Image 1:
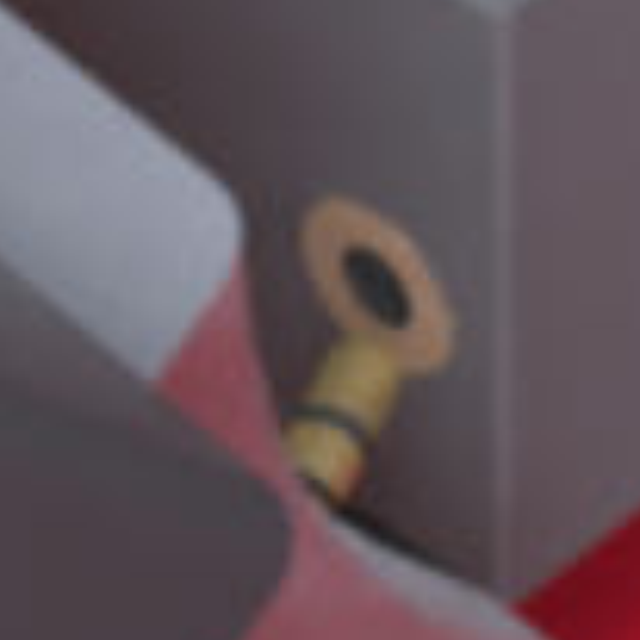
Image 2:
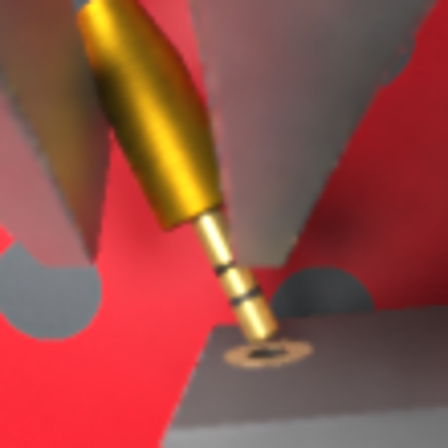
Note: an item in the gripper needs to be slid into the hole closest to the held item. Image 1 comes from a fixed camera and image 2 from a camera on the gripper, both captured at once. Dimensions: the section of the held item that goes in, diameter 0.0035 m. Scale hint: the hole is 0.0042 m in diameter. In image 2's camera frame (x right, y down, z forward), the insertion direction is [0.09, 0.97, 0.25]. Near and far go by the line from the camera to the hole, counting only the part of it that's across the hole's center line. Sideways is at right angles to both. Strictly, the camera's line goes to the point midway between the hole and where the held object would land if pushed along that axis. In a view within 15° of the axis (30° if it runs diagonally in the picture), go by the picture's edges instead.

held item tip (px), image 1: [373, 358]
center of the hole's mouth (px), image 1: [377, 286]
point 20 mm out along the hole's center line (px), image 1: [42, 537]
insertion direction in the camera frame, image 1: [0.68, -0.51, 0.53]
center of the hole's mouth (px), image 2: [267, 353]
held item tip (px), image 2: [265, 338]
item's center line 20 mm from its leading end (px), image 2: [177, 157]
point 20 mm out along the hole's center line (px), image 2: [246, 144]
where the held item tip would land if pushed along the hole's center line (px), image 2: [266, 343]
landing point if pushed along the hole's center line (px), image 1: [383, 351]
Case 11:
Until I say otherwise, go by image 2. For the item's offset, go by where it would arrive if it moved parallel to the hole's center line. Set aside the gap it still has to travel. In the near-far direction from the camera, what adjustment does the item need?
Move it nearer the camera.
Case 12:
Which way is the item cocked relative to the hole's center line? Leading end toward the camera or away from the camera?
toward
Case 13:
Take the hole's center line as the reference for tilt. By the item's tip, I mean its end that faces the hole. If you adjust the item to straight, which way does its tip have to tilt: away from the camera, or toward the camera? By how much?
Away from the camera, 8.3 degrees
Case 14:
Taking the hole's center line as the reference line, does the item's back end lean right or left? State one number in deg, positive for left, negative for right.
19.8
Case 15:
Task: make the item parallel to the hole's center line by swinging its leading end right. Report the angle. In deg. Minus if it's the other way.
-19.8
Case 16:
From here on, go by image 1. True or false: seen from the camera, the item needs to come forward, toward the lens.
True
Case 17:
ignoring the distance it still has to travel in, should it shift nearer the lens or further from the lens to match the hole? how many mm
nearer the lens, 2.8 mm
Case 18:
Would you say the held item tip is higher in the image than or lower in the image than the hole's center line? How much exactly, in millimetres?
2.3 mm lower
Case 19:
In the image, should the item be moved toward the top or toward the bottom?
Top
